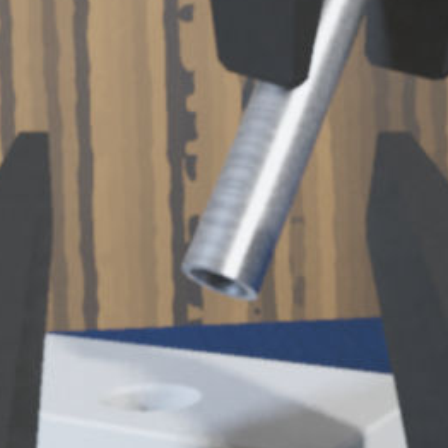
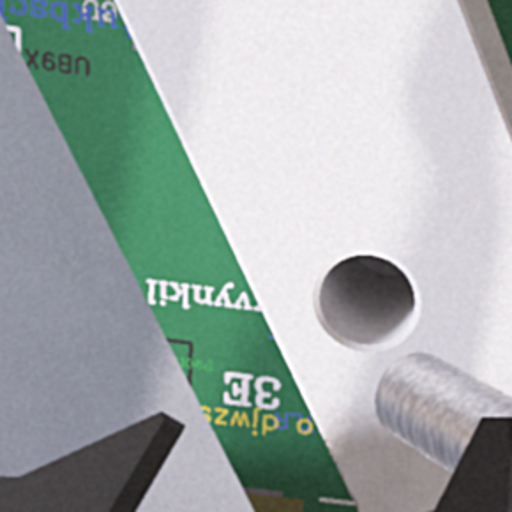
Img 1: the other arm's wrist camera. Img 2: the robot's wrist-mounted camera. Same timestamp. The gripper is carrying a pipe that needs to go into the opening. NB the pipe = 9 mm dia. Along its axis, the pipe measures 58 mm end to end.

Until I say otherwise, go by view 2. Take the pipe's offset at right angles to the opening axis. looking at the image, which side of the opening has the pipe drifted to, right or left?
right
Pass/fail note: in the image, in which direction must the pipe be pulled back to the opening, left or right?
Left
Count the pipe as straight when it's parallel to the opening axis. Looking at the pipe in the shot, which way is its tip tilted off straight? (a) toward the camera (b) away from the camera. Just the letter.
b
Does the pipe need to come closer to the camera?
Yes.
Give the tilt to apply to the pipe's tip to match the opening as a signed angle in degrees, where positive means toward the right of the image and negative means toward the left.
+30°
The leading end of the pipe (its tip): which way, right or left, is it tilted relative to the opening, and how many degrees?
Left, 30°
